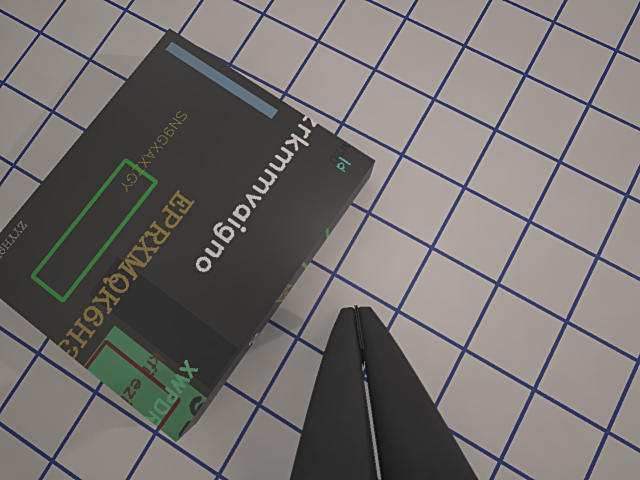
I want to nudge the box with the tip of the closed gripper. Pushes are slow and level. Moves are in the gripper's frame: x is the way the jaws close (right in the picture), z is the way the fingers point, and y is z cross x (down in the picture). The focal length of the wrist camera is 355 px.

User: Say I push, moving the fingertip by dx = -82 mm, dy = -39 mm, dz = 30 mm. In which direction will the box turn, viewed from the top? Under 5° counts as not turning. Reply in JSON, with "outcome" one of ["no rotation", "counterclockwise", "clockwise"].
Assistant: {"outcome": "no rotation"}
